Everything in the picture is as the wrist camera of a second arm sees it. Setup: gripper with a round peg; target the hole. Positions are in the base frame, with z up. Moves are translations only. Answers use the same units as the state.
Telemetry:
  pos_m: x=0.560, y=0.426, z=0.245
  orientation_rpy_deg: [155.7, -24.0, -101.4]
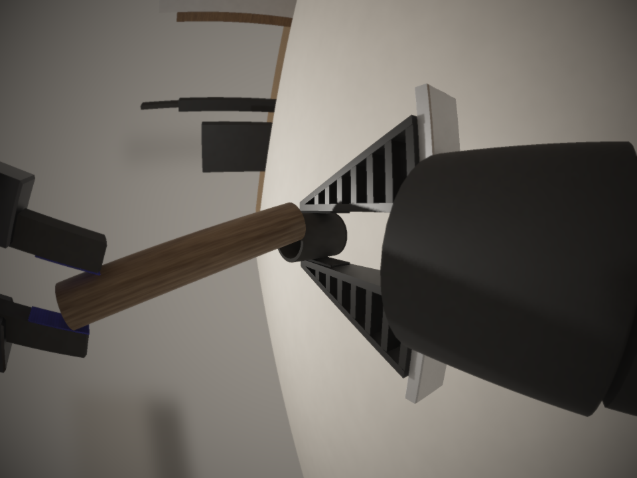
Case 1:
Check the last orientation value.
[155.7, -24.0, -101.4]
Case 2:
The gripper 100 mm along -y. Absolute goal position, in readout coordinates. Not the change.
x=0.560, y=0.326, z=0.245
